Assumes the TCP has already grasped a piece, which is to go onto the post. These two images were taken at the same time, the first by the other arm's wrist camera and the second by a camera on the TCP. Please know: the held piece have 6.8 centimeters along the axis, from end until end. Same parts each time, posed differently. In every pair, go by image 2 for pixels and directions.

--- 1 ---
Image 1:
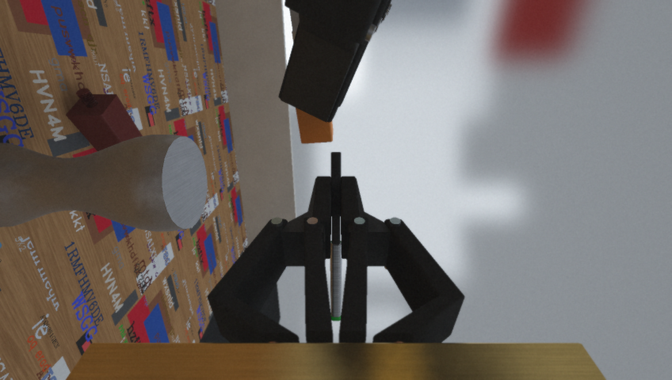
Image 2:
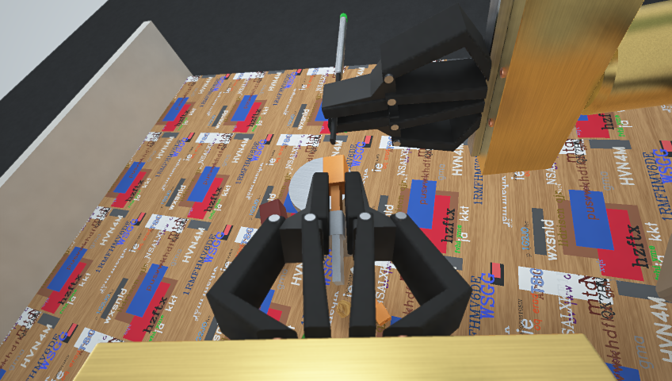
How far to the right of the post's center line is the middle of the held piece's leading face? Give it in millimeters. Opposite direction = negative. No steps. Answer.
3.0
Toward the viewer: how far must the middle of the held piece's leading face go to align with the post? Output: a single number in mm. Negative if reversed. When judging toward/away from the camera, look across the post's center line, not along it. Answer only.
8.1
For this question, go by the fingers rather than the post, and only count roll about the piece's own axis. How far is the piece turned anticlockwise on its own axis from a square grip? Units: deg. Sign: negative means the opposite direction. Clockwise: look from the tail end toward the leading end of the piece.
12

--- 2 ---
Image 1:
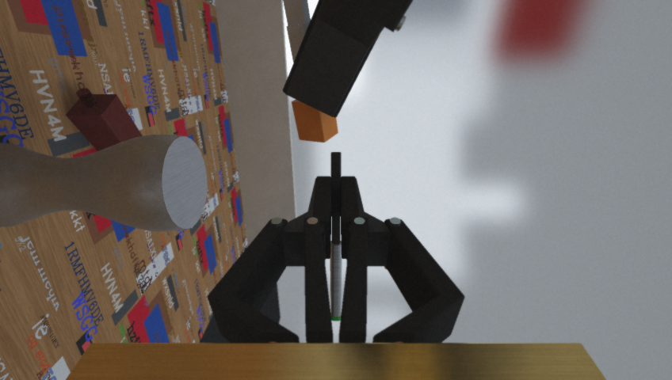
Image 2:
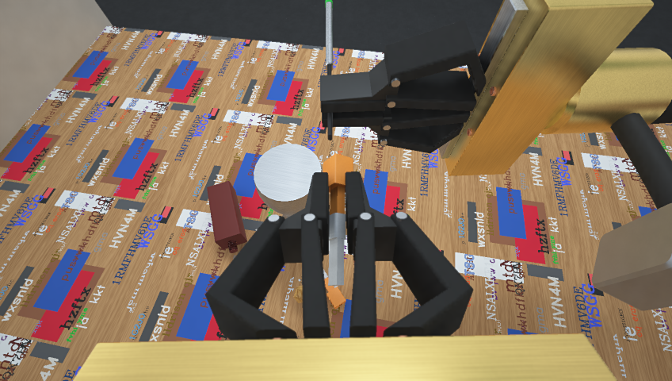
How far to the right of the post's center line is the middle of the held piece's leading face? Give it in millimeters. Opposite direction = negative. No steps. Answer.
4.3
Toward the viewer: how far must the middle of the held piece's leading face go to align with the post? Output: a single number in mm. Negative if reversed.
7.8
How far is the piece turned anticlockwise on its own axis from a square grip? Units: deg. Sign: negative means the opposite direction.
-31

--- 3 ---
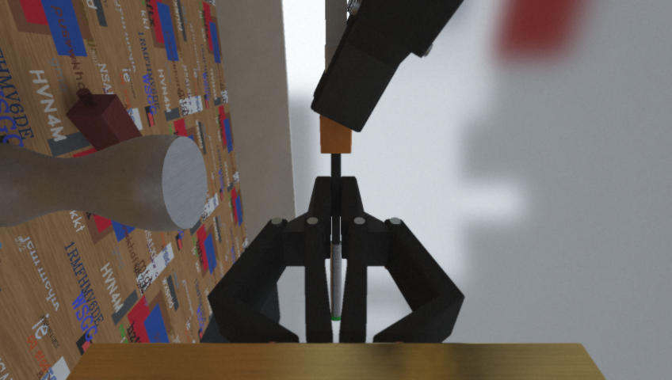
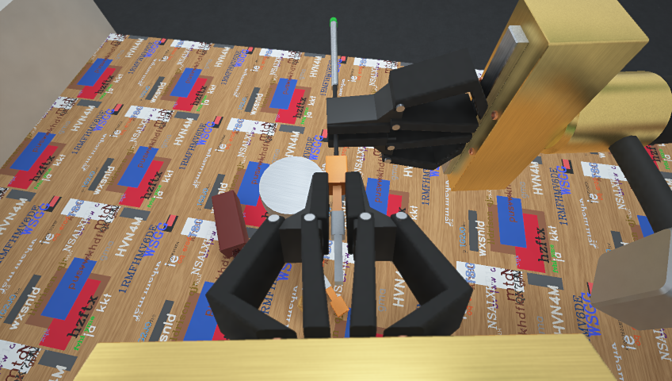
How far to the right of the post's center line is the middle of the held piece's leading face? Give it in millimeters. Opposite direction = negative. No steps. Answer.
0.0
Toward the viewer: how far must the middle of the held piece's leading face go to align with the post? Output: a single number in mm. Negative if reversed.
0.0
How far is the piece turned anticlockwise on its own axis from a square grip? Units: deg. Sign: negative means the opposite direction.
0

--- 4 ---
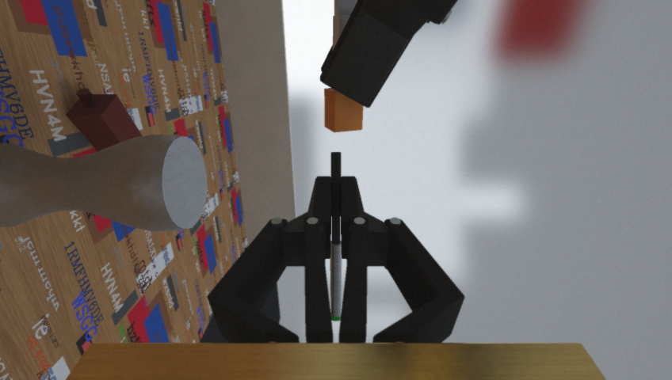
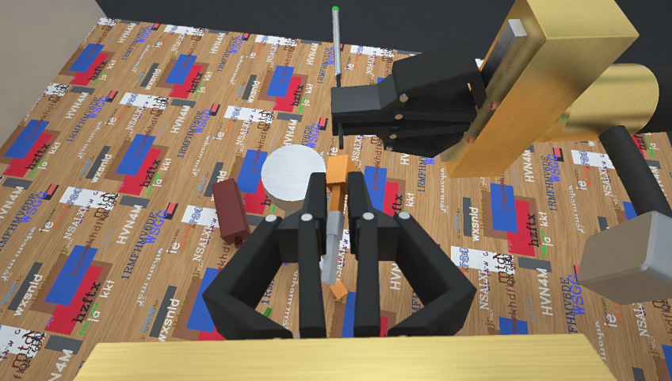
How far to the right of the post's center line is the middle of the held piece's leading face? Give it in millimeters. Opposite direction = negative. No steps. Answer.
0.3
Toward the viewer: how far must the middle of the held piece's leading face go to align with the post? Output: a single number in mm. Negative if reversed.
-3.3
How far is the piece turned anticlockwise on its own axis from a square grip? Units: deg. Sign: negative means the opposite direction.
22

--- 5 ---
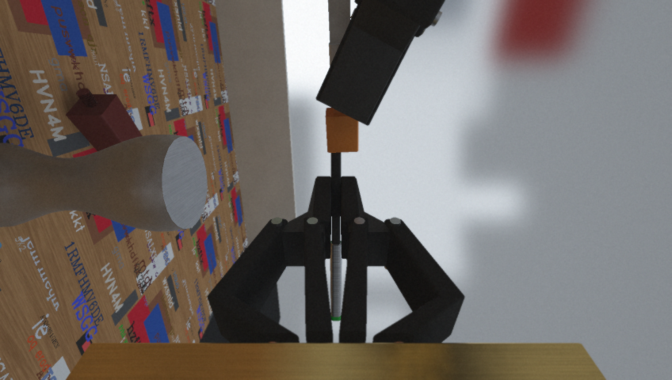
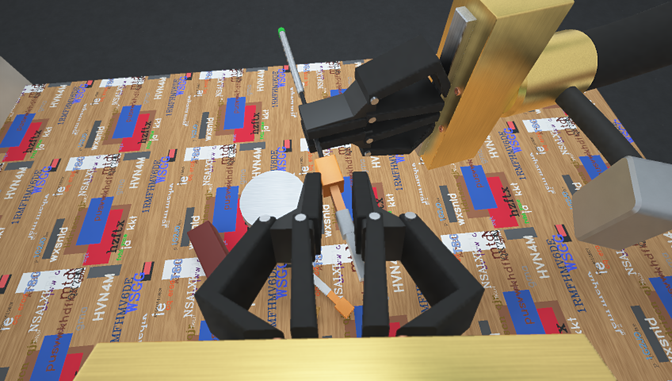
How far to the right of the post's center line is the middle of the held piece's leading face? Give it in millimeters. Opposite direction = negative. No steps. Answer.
0.6
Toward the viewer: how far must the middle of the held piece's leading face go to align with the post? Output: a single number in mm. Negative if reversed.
-3.2
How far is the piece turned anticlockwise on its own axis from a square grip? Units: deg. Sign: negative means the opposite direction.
0
